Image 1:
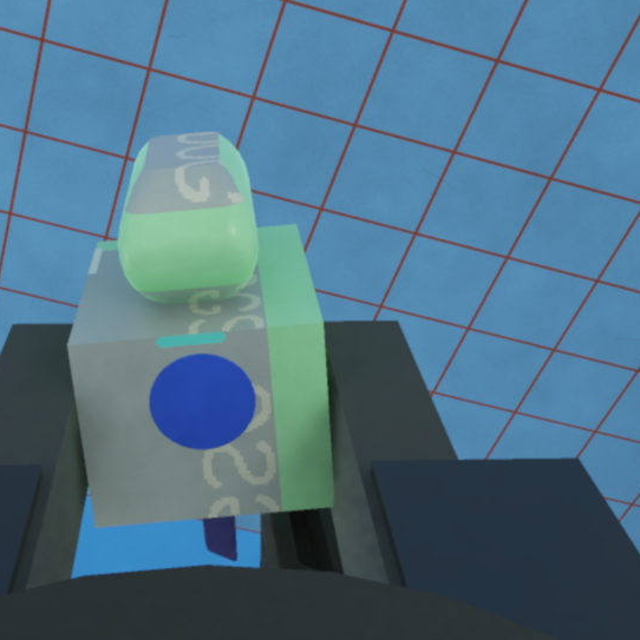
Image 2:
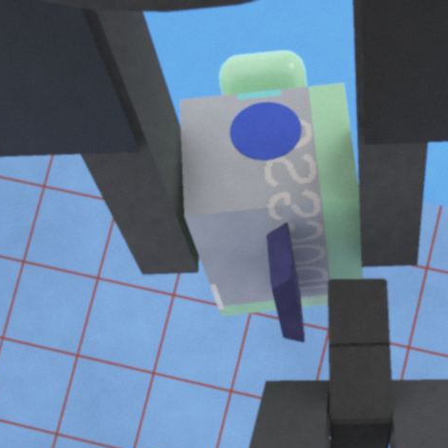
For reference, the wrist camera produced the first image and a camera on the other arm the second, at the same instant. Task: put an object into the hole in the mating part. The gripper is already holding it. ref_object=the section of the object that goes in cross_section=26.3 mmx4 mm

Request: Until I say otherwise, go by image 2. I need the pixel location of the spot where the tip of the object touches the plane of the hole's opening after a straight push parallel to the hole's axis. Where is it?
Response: [288, 323]
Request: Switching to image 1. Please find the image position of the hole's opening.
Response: [305, 518]
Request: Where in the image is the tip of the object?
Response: [220, 508]
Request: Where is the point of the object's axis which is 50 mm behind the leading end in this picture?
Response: [183, 152]
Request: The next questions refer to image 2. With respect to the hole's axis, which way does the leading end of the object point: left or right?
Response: right
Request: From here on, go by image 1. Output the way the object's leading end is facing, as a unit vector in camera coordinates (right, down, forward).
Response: [0.09, 0.94, 0.34]
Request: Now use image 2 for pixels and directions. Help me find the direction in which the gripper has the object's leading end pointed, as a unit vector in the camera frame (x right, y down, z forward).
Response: [0.12, 0.91, -0.40]
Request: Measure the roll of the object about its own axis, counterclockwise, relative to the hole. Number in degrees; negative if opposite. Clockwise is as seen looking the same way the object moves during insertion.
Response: -2.3
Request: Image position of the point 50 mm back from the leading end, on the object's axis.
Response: [267, 88]
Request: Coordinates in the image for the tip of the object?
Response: [288, 313]
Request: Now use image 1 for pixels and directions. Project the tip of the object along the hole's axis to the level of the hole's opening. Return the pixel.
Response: [220, 519]
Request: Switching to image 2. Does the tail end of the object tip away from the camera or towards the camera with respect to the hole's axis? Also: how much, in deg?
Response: away, 0.6°
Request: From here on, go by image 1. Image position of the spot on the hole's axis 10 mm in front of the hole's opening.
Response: [307, 454]
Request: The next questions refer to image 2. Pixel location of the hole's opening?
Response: [355, 320]
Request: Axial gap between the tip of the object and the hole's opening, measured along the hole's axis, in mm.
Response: 1.8 mm
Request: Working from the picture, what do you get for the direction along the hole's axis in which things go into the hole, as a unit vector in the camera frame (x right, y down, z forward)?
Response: [0.03, 0.92, -0.40]
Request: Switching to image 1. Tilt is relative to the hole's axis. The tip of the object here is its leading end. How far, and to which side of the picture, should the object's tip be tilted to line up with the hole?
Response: 5.0° to the left
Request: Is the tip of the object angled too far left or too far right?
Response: Too far right
